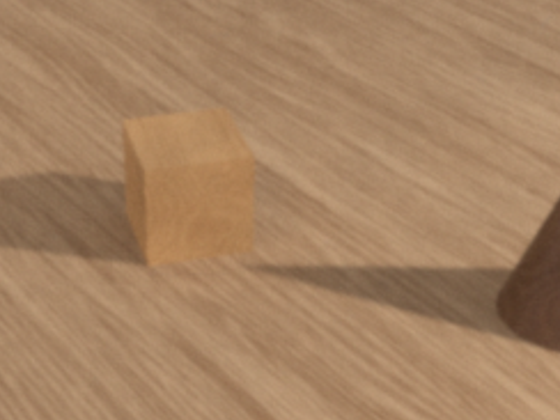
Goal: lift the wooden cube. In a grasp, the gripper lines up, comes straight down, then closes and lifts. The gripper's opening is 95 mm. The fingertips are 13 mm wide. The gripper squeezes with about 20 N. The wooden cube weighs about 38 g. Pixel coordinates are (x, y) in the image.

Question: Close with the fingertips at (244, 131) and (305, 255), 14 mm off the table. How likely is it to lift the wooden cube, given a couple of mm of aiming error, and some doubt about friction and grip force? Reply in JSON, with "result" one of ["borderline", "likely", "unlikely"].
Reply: {"result": "unlikely"}
